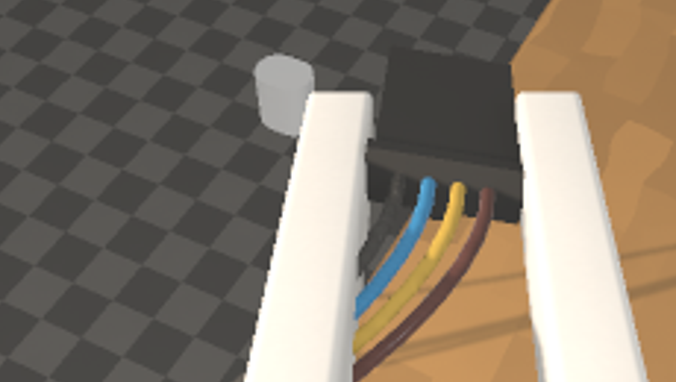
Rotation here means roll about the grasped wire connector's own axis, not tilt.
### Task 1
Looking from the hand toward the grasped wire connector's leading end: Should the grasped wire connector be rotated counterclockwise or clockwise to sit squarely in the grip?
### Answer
counterclockwise
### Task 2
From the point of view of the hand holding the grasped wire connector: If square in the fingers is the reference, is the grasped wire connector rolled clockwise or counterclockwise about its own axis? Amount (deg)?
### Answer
clockwise, 9.7 degrees
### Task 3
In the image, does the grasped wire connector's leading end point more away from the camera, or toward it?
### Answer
away
